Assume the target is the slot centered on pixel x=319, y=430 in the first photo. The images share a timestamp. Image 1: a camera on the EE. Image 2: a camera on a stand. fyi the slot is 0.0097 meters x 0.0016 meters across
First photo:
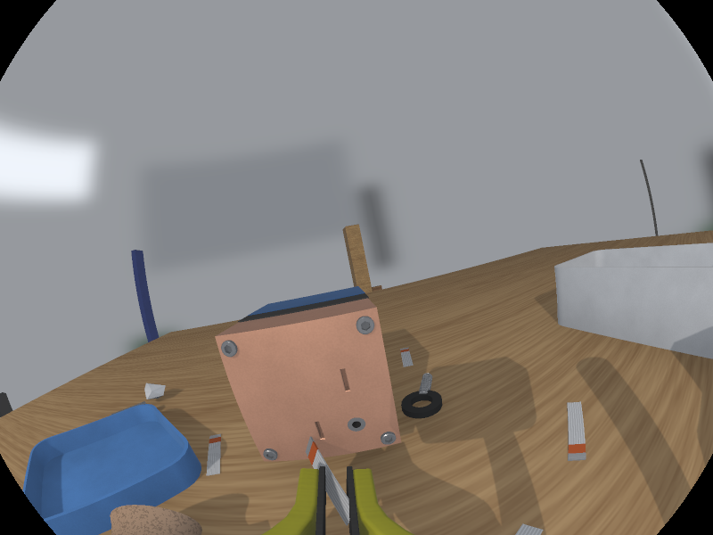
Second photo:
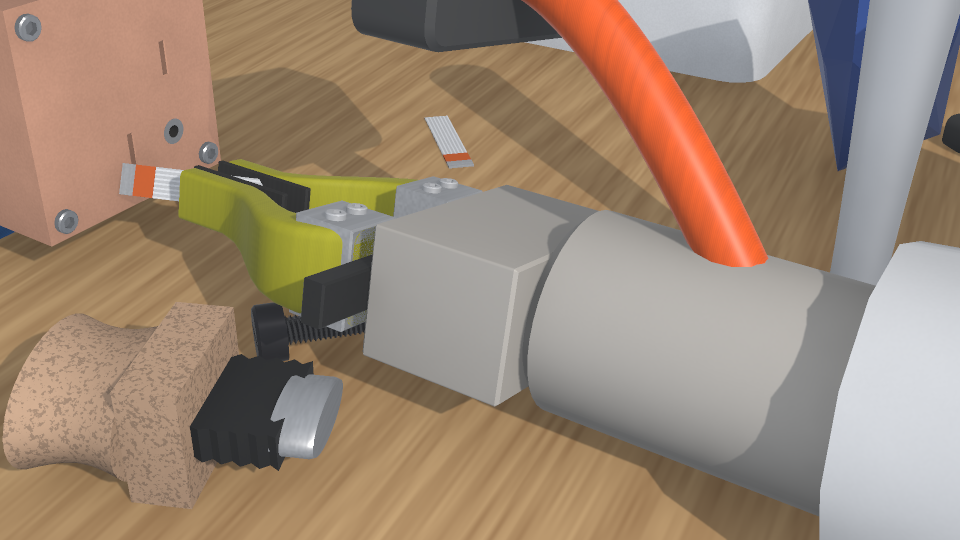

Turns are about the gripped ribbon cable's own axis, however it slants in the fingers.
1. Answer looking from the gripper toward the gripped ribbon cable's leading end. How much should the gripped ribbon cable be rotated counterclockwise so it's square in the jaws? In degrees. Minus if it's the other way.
17
